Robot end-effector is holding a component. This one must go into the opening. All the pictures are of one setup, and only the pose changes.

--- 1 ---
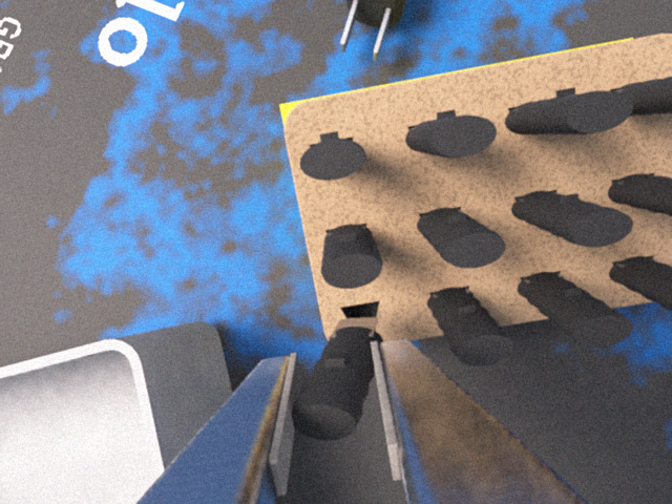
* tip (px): (362, 324)
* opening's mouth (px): (361, 315)

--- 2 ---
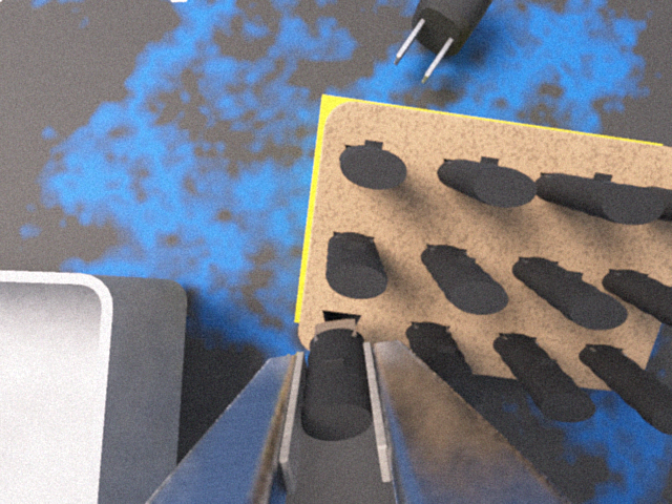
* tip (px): (336, 327)
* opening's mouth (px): (340, 323)

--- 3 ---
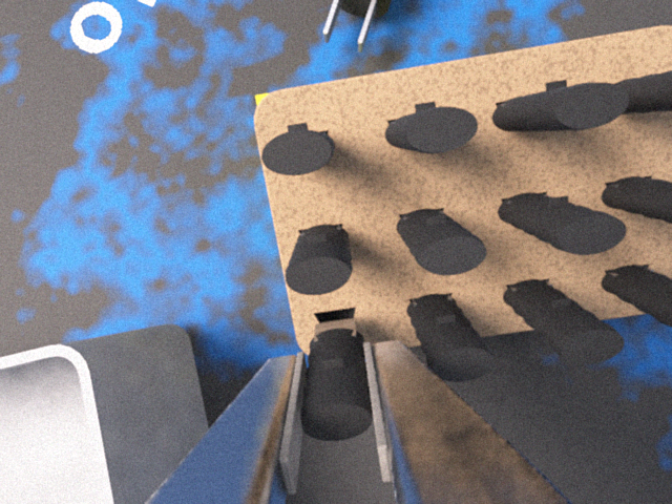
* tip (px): (336, 327)
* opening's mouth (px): (336, 321)

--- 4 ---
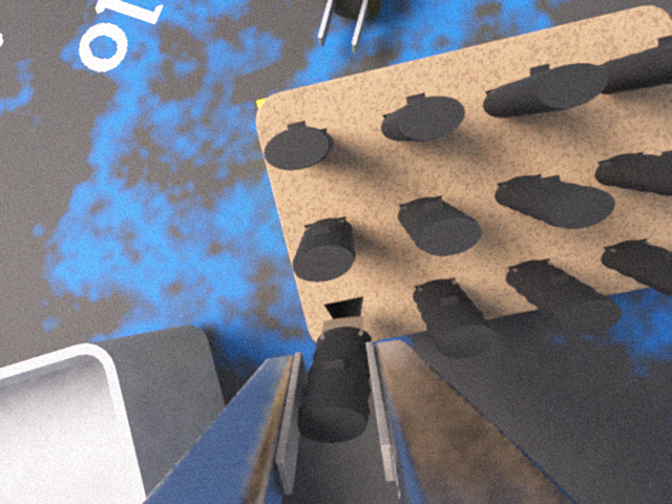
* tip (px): (346, 324)
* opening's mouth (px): (345, 311)

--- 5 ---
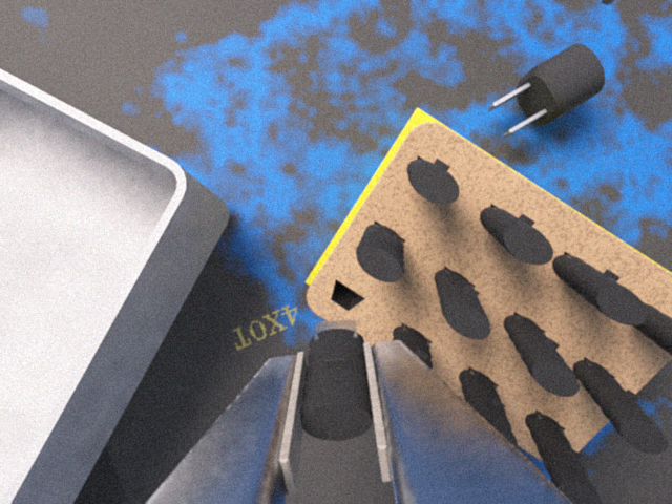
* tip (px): (336, 327)
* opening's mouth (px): (345, 297)

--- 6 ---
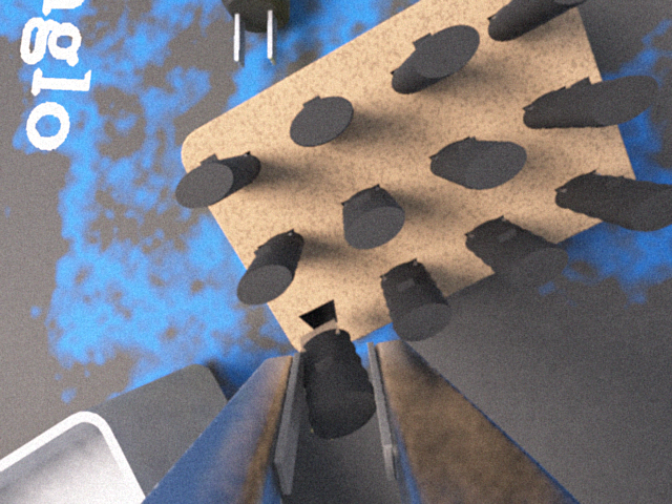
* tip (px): (321, 333)
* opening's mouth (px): (321, 317)
